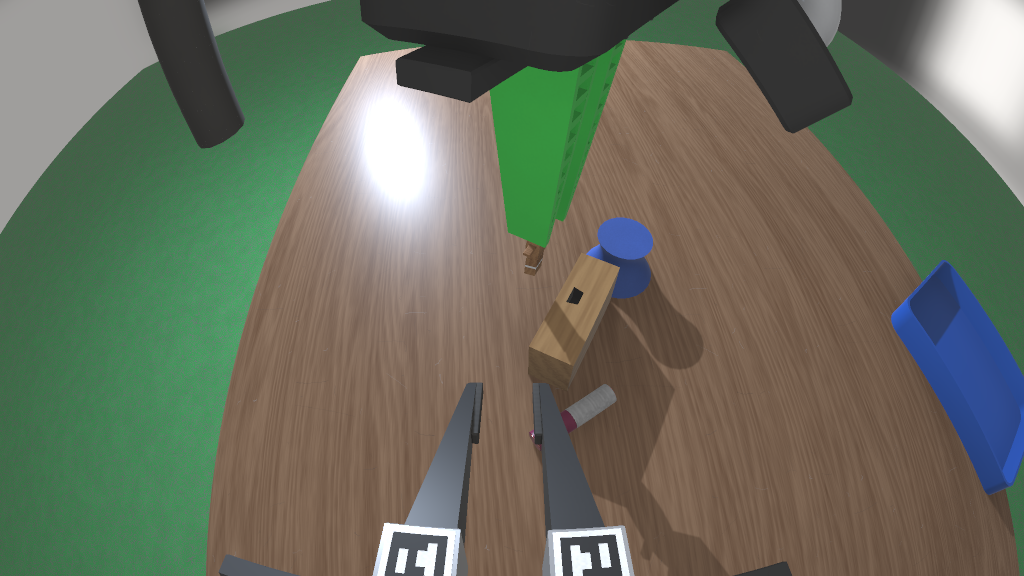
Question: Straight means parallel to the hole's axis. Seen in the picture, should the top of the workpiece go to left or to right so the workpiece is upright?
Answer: left
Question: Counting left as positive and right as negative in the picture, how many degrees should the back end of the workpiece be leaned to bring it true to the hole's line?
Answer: 5°
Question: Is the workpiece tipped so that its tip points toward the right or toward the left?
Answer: Its tip points toward the left.
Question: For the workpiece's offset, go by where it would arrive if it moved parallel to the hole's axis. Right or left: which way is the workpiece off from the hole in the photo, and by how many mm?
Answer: Left, 21 mm
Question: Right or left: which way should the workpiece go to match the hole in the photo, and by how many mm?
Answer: Right, 21 mm
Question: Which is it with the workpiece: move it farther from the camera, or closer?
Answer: Move it closer to the camera, 8 mm.
